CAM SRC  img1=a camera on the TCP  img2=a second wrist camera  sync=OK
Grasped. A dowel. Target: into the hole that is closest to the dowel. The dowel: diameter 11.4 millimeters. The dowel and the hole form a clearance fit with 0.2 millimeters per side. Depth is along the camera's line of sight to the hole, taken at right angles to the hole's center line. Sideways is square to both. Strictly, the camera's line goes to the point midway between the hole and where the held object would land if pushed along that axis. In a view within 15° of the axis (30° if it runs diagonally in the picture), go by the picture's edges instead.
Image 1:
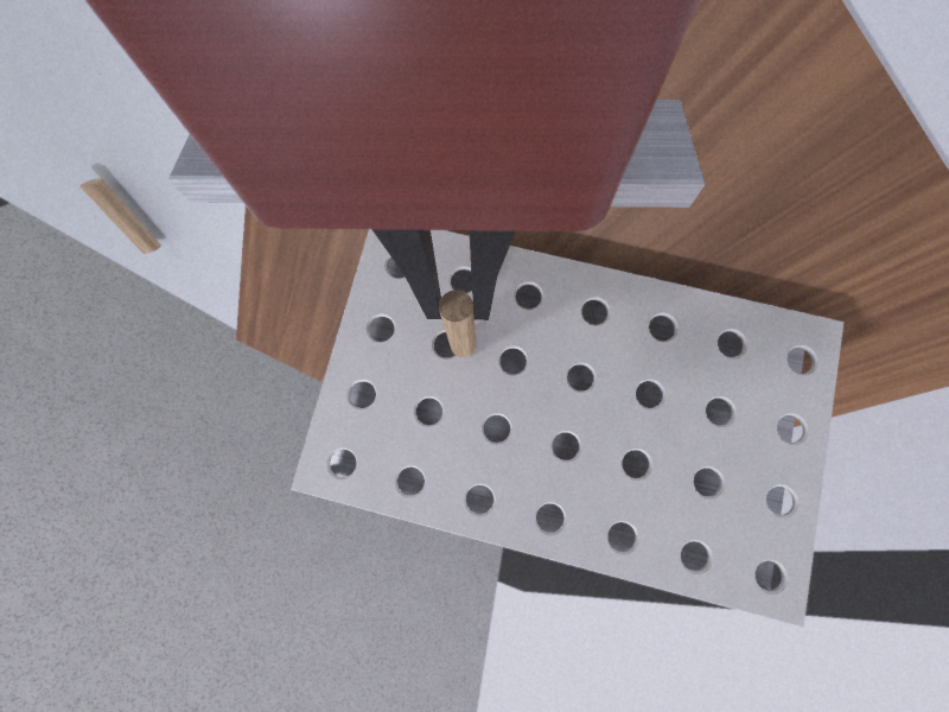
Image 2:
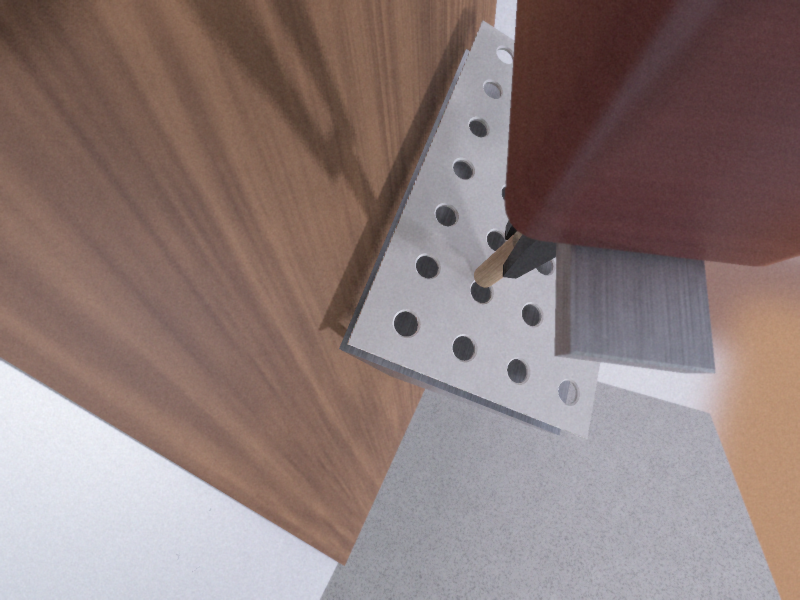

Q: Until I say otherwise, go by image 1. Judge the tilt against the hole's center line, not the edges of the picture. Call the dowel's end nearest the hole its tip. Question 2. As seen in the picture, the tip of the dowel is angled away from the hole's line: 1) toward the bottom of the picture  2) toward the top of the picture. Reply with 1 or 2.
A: 1

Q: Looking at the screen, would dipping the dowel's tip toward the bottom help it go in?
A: No
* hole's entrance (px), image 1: [446, 344]
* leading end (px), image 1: [463, 345]
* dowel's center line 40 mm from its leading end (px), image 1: [456, 307]
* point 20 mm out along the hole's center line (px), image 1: [441, 335]
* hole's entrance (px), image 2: [482, 291]
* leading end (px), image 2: [484, 276]
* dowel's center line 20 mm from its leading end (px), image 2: [501, 262]
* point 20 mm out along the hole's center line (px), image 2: [505, 280]
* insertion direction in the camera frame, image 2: [-0.25, 0.19, 0.95]
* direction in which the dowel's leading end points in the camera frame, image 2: [-0.11, 0.20, 0.97]
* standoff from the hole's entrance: 1.0 mm
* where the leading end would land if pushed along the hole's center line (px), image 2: [483, 277]
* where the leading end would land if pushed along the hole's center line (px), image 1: [463, 345]

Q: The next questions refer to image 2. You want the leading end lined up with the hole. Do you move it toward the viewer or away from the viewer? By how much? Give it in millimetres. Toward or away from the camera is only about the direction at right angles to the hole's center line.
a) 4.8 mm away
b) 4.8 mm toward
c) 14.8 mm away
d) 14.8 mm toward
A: b
